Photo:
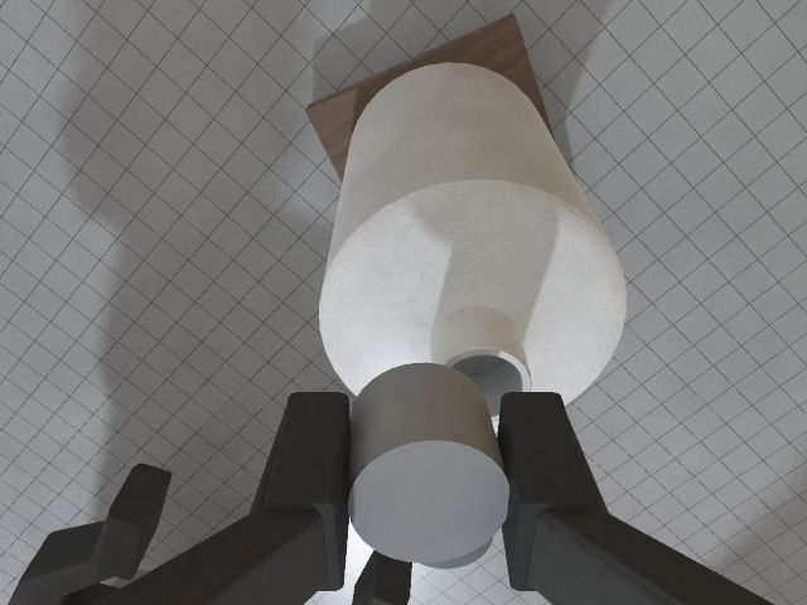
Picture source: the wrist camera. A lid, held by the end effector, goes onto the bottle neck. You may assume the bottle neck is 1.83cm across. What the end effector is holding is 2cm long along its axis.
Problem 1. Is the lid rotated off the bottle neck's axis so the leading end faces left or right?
Left
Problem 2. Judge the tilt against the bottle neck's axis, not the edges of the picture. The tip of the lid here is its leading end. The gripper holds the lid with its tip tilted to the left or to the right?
The tip is tilted to the left.
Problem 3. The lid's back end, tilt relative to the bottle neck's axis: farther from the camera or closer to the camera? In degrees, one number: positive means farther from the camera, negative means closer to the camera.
-5
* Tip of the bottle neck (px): (481, 387)
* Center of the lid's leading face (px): (419, 420)
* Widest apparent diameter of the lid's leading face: 138 px
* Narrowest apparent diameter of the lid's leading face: 110 px
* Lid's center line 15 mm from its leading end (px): (426, 480)
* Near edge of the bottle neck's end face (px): (479, 347)
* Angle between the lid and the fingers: 6°
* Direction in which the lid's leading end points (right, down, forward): [-0.05, -0.46, 0.89]
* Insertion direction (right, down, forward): [0.00, -0.54, 0.84]
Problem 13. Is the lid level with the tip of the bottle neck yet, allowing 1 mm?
No
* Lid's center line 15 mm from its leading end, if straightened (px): (421, 487)
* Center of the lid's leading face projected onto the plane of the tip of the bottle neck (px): (418, 389)
